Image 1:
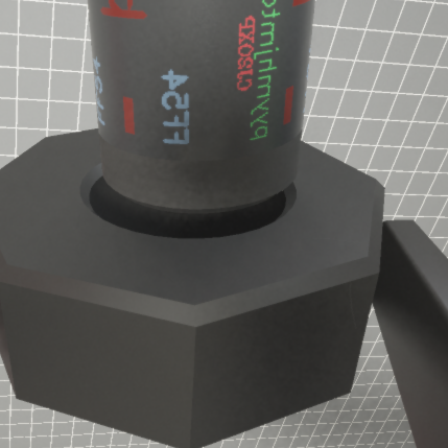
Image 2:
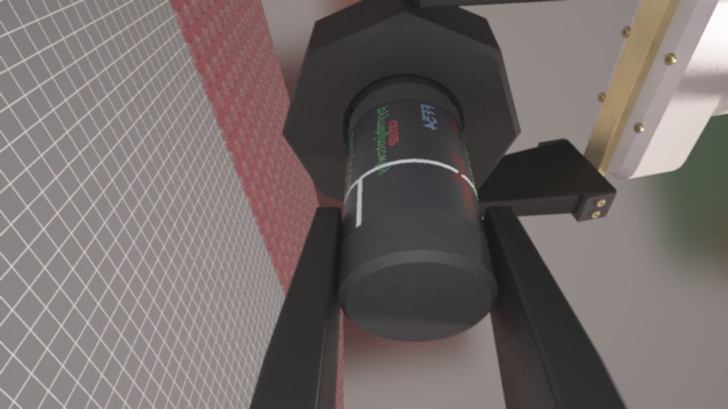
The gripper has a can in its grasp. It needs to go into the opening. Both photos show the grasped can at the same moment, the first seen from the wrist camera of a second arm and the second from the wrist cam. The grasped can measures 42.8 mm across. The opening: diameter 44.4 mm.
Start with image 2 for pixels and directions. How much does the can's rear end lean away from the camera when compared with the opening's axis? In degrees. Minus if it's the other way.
2

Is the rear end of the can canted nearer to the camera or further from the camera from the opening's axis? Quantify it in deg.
Further, 2°
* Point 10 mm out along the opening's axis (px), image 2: [404, 144]
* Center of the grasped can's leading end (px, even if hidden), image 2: [404, 128]
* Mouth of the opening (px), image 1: [186, 184]

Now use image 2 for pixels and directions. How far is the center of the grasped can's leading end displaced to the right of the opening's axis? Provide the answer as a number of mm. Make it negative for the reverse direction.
0.5

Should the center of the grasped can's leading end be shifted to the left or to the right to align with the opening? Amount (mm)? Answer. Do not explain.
Left, 0.5 mm

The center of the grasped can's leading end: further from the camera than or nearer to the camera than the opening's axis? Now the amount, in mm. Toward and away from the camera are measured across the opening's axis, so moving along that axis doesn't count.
Nearer, 2.5 mm

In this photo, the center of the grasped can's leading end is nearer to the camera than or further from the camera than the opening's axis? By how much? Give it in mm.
Nearer, 2.5 mm
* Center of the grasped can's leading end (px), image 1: [198, 172]
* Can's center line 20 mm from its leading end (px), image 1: [198, 83]
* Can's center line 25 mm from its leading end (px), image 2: [407, 171]
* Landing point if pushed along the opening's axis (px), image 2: [403, 124]
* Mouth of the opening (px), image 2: [402, 129]
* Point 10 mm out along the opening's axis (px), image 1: [187, 143]
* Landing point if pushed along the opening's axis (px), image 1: [197, 185]
